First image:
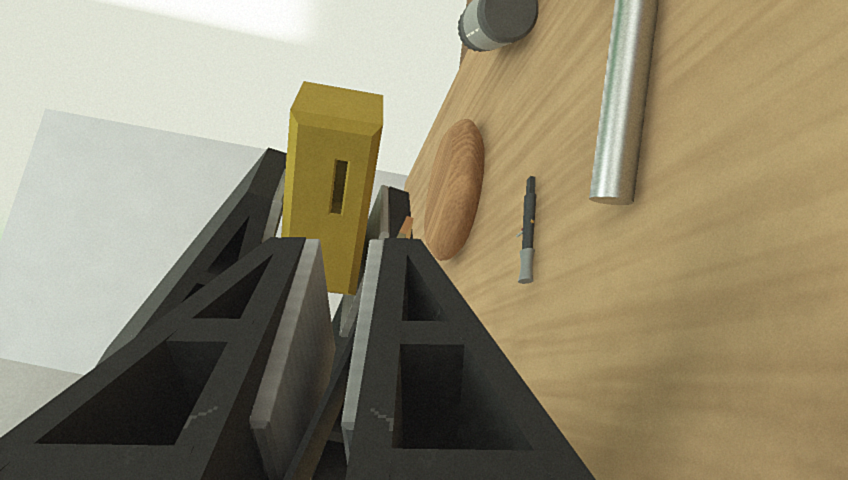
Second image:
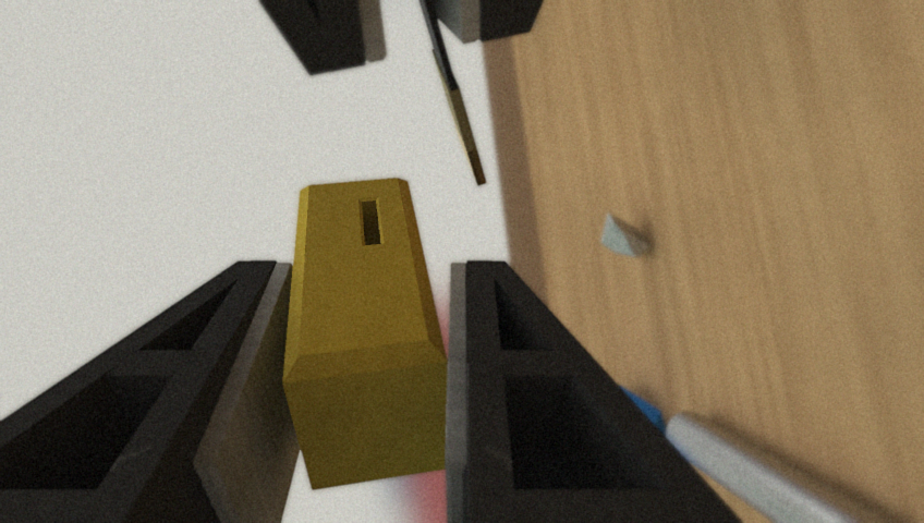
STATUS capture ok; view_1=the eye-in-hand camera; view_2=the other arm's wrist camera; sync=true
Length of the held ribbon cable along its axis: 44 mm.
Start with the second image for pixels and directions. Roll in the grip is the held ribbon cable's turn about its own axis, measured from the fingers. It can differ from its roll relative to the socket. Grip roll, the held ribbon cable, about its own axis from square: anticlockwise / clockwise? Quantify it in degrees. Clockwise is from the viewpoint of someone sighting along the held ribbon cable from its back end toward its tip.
clockwise, 10°
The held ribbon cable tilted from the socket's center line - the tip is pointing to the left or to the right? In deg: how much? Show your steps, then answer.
Tip at (472, 160)
10 mm back along its center line: (444, 67)
If it were straight, that would be at (473, 55)
The difference has a component of 30.2 px to the left
At about 11.66 px/mm, that's 30.2 / 11.66 = 2.6 mm
Its back end leans asin(2.6 / 10) = 15° that way, so its tip points to the right
Answer: right, 15°
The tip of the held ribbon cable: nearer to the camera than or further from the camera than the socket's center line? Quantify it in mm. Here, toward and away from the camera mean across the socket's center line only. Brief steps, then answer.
The second image: tip at (472, 160), socket at (370, 219)
The first image: tip at (406, 240), socket at (338, 188)
Let g be the gap along the axis, d the offset away from the second image's camera, and s the offset to the right in the second image
s ≈ 10.6 mm
In the second image it looks 4.7 mm out along the axis: 0.85 g + 0.53 d - 0.05 s = 4.7
In the first image it looks 5.5 mm out along the axis: 0.45 g - 0.89 d + 0.06 s = 5.5
Solving: g = 7.3 mm, d = -1.8 mm
Answer: nearer, 1.8 mm
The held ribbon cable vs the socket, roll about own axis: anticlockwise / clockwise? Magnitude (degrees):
anticlockwise, 1°
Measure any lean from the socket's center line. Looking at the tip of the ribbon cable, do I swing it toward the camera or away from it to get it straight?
Toward
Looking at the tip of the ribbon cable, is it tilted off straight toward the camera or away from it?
Away
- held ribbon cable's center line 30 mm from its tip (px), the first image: (326, 415)
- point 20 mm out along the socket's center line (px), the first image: (326, 264)
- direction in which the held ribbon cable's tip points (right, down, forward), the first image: [0.23, -0.57, 0.79]
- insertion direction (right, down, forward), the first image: [-0.06, -0.52, 0.85]
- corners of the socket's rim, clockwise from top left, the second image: (361, 199), (375, 198), (380, 242), (364, 243)
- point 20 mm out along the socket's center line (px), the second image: (348, 20)
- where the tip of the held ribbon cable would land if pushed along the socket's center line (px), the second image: (471, 224)
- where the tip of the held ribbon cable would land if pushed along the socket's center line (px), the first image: (404, 215)
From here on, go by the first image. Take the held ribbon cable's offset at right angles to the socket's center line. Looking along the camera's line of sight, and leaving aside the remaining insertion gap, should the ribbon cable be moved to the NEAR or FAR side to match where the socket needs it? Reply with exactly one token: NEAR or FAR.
NEAR
